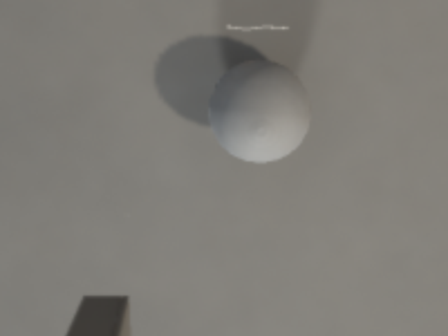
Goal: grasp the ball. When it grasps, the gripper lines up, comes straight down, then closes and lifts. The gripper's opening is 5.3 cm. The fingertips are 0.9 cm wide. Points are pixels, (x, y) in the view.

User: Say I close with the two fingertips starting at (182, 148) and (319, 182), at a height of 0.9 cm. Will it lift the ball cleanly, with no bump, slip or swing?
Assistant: No
